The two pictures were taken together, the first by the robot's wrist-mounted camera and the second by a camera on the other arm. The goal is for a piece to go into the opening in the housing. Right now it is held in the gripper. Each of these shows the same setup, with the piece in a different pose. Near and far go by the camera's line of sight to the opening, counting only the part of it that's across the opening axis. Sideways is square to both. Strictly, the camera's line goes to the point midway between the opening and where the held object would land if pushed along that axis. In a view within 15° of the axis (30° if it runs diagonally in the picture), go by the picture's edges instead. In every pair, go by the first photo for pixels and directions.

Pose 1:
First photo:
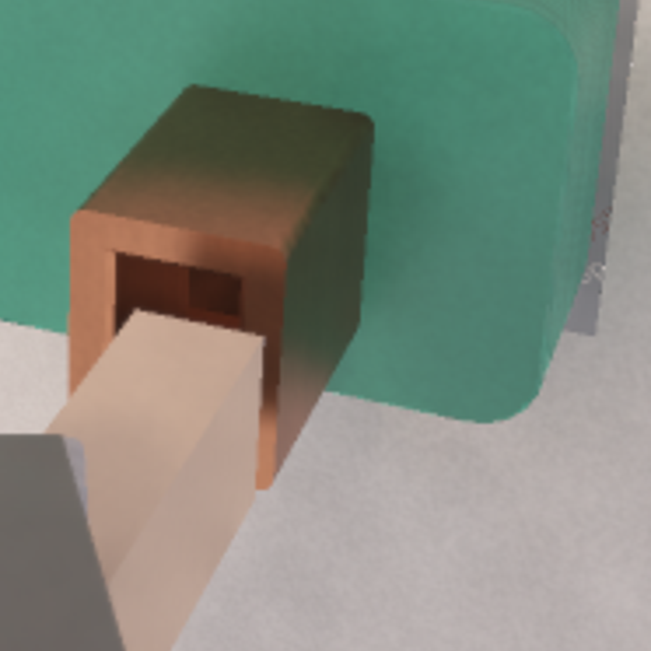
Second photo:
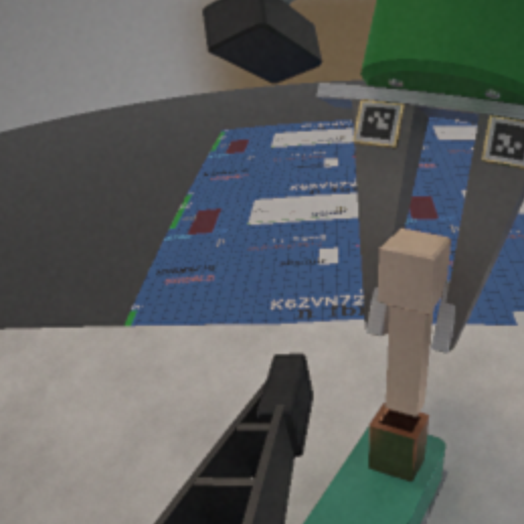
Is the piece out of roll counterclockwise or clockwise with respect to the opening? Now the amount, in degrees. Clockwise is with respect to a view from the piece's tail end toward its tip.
0 degrees
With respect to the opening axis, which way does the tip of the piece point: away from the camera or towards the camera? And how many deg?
0 degrees
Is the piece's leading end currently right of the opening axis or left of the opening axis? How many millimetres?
Right, 3.6 mm
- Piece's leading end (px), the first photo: [195, 405]
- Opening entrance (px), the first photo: [172, 351]
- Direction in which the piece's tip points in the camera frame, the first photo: [0.40, -0.37, 0.84]

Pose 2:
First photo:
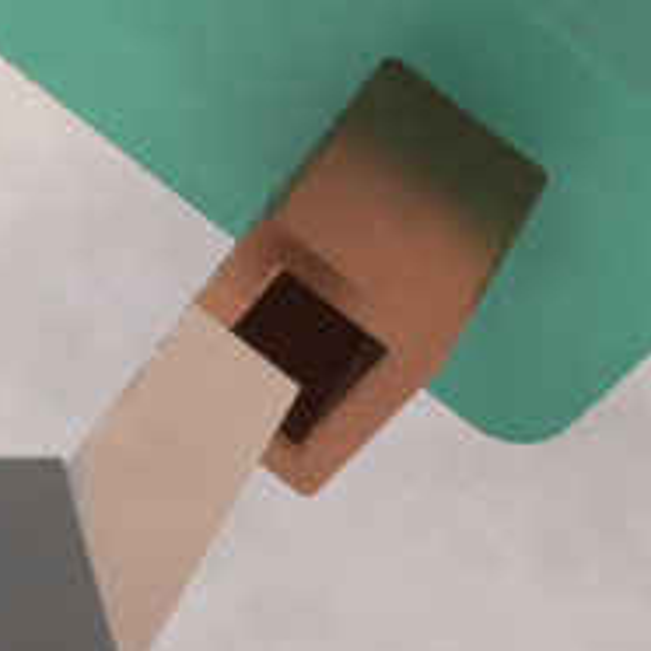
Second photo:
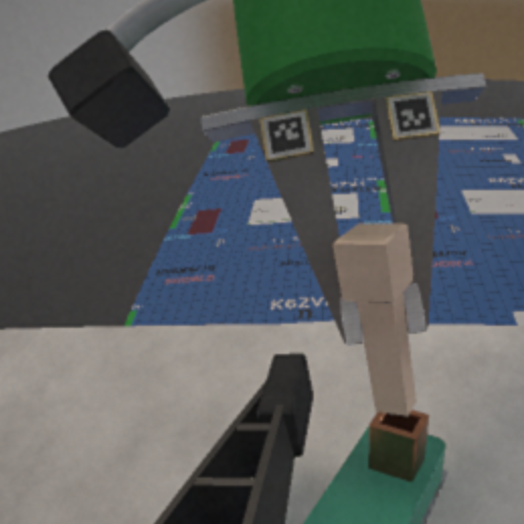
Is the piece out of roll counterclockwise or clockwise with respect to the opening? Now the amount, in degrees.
0 degrees
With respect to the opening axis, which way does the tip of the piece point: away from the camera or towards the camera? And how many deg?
Away, 10 degrees
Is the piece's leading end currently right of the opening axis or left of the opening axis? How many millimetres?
Left, 3.8 mm
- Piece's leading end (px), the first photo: [195, 405]
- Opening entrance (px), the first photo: [287, 363]
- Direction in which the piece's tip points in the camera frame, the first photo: [0.40, -0.37, 0.84]

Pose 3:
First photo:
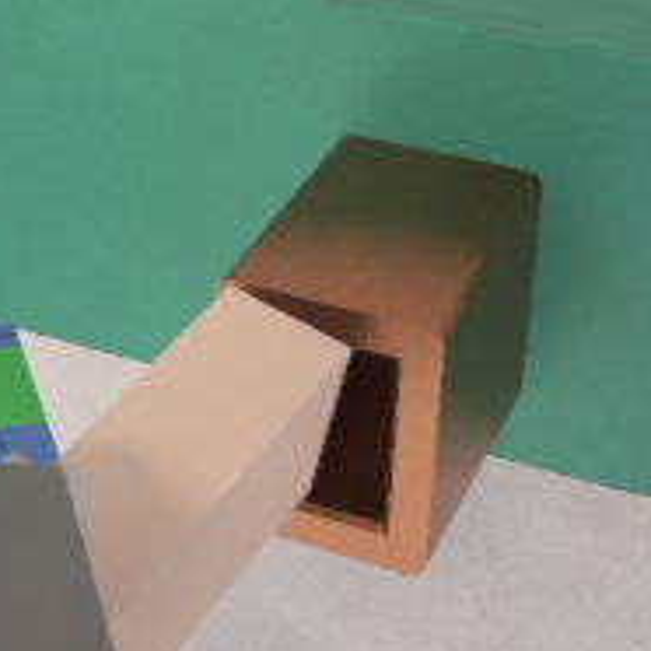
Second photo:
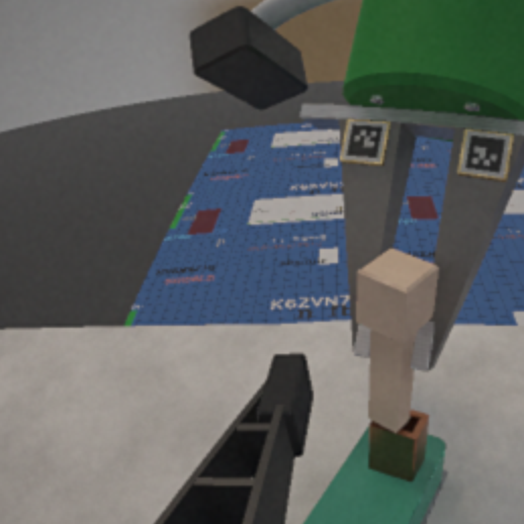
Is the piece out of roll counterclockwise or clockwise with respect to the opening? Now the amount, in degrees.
Clockwise, 12 degrees
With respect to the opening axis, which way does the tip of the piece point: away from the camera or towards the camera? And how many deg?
Towards, 5 degrees
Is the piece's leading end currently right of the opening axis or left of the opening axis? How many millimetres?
Left, 4.5 mm
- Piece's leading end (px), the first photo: [269, 389]
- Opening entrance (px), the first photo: [320, 429]
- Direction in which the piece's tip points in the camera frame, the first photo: [0.55, -0.42, 0.72]

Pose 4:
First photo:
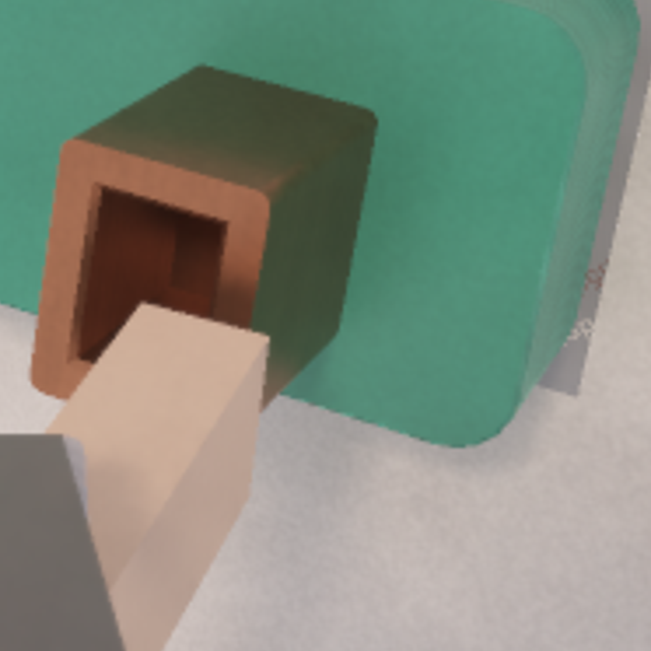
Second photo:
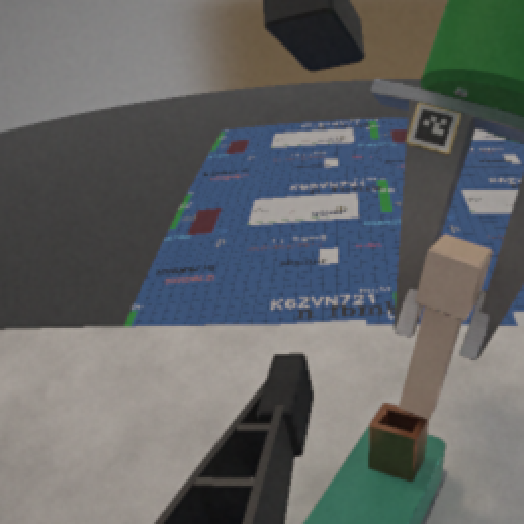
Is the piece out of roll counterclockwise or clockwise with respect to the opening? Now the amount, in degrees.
Counterclockwise, 1 degree
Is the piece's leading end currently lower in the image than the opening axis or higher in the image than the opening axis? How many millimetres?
Lower, 8.2 mm
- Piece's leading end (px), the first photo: [196, 400]
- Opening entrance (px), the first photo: [145, 295]
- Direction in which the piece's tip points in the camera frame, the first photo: [0.40, -0.37, 0.84]

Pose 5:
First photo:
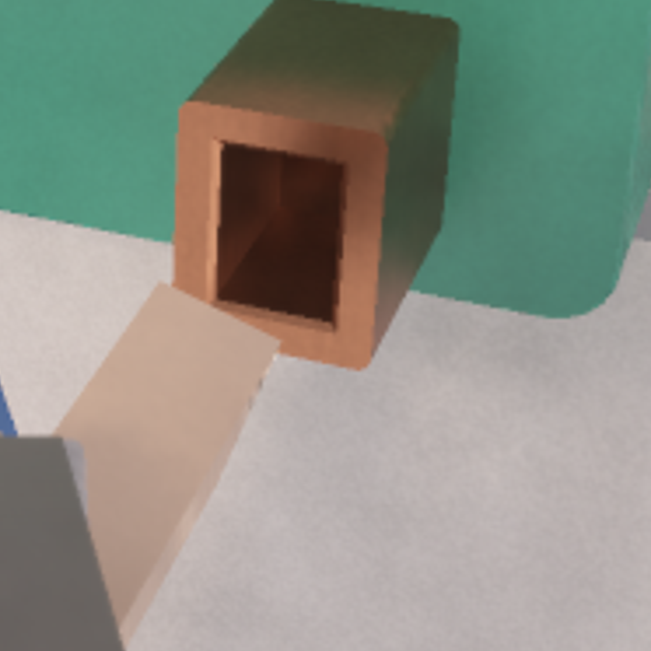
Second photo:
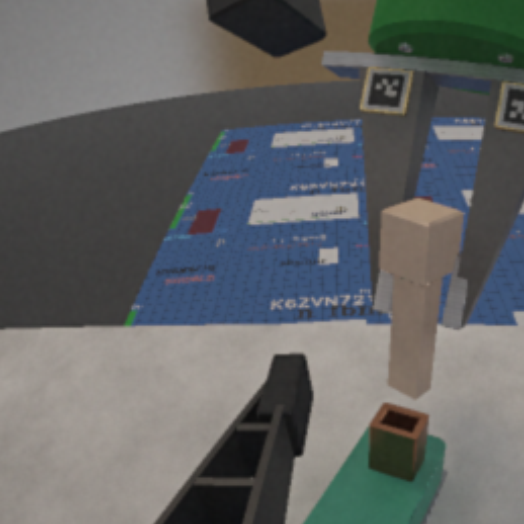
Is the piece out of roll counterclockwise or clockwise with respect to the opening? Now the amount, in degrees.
Clockwise, 18 degrees
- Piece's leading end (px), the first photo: [189, 384]
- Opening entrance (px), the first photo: [275, 237]
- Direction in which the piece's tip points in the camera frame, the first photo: [0.38, -0.38, 0.84]

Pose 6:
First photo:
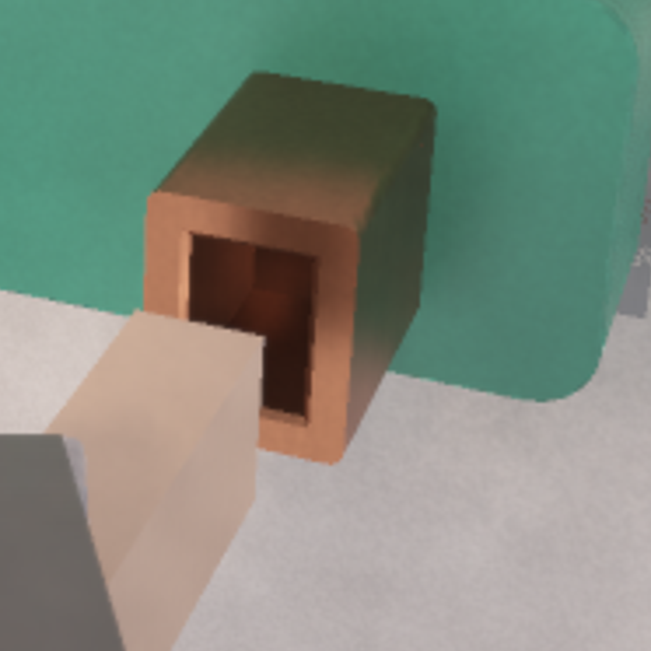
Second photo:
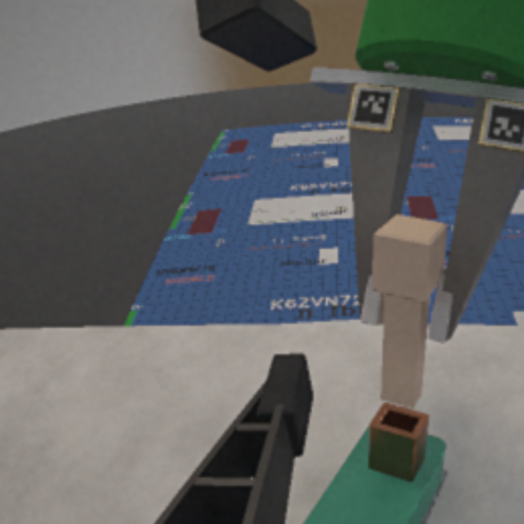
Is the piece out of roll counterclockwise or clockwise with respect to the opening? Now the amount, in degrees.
0 degrees
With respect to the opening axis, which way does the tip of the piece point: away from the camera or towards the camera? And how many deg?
0 degrees
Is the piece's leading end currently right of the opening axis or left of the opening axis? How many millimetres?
0.0 mm
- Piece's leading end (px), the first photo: [195, 405]
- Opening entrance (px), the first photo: [245, 329]
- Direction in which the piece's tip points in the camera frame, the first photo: [0.40, -0.37, 0.84]
